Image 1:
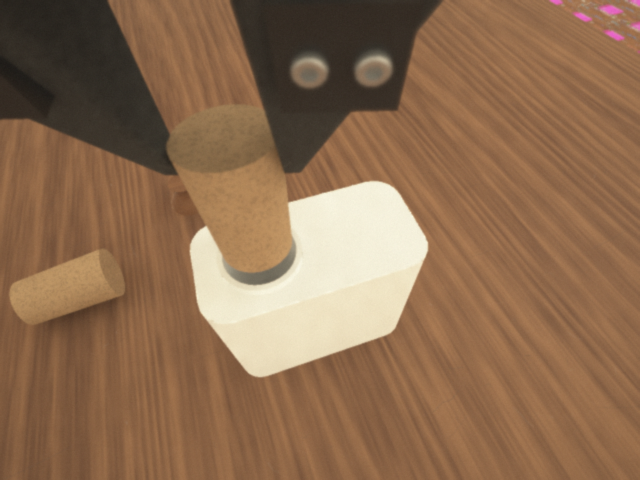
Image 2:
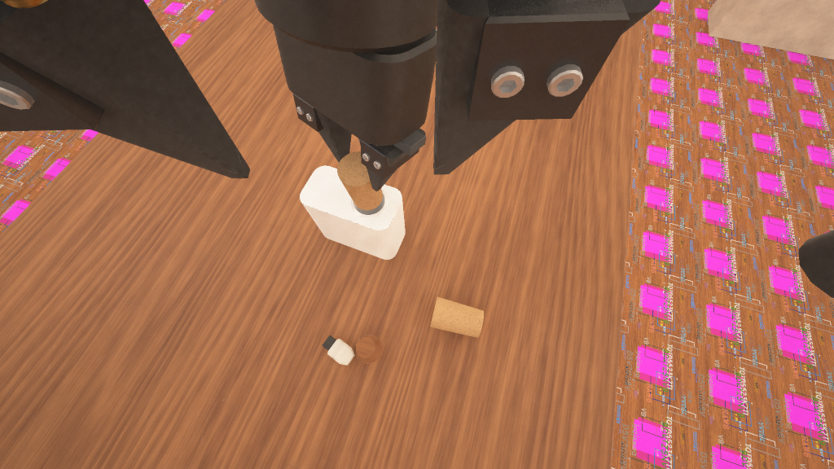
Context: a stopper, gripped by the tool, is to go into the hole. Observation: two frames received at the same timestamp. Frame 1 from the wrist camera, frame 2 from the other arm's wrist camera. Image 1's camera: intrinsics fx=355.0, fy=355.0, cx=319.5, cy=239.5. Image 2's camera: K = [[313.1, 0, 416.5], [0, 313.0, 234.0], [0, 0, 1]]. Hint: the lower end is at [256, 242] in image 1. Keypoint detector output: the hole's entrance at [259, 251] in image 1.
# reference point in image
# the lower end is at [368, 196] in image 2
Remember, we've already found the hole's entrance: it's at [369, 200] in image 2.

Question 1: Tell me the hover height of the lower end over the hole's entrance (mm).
6 mm

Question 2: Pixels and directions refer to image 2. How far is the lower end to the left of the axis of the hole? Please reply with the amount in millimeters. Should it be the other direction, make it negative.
0

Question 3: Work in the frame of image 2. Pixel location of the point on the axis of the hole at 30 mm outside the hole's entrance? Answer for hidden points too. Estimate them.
[363, 179]

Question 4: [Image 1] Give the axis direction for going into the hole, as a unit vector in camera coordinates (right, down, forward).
[0.03, 0.56, 0.83]

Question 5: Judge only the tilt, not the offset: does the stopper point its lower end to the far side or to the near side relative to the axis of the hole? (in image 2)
far side

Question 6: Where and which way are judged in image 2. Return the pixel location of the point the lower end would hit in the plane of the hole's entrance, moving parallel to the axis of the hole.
[369, 200]

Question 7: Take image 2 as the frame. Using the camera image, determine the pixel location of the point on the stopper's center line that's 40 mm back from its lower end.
[357, 169]

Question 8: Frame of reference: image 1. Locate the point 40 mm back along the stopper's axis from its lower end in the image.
[225, 140]

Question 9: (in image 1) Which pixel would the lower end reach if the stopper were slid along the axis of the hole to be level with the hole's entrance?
[259, 252]

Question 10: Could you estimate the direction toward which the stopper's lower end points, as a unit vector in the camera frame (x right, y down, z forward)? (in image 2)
[0.03, 0.34, 0.94]

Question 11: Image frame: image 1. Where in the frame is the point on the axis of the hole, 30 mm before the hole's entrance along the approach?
[240, 192]

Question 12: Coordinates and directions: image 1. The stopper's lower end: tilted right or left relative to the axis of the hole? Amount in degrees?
0.0 degrees
